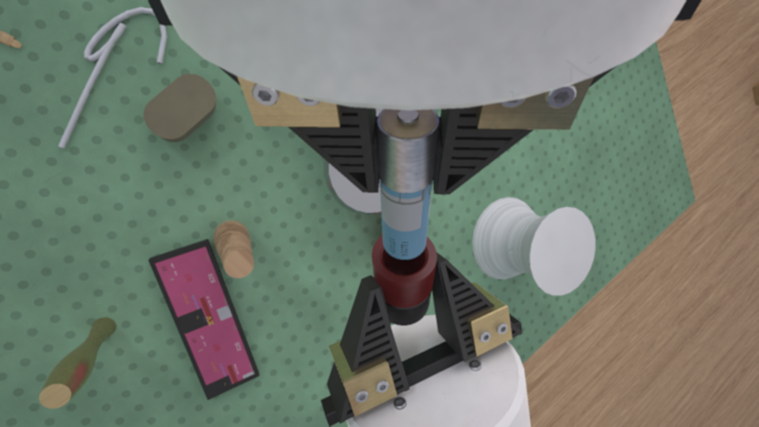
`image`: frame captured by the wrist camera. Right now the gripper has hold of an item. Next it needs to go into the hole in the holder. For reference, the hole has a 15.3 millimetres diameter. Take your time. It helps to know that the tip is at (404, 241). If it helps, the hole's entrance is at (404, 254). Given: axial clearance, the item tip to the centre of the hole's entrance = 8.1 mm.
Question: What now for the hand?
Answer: It's lined up and straight, so guide it straight in.
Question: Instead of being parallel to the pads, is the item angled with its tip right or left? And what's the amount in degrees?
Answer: 0°
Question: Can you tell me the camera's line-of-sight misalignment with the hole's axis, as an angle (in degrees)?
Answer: 32
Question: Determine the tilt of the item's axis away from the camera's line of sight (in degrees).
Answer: 34
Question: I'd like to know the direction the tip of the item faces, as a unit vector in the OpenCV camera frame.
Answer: [0.04, 0.61, 0.79]
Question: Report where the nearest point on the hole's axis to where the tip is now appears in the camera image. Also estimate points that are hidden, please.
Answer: (404, 241)
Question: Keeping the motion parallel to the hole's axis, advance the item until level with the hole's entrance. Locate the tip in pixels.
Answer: (404, 254)
